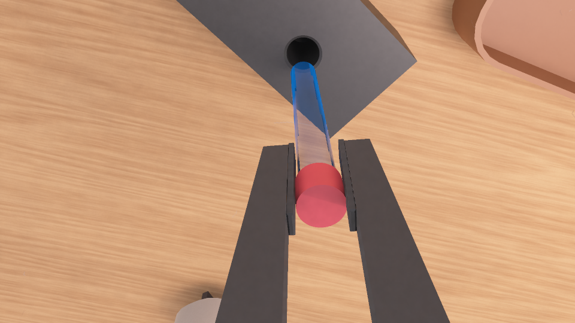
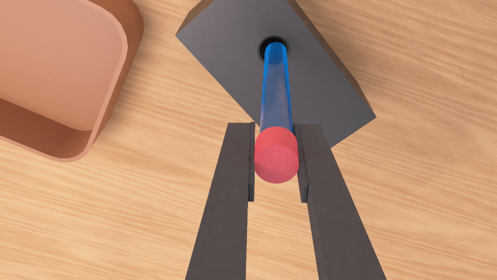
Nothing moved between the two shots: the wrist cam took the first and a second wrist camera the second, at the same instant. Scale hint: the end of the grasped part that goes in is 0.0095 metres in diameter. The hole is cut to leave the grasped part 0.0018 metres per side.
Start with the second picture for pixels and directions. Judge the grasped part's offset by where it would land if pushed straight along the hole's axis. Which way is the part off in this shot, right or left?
It's off to the right.
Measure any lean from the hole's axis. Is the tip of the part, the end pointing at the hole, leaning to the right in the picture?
Yes
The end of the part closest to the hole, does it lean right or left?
It leans right.
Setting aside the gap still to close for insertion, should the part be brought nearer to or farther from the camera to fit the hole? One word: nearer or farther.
farther
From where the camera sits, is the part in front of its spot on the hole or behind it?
in front
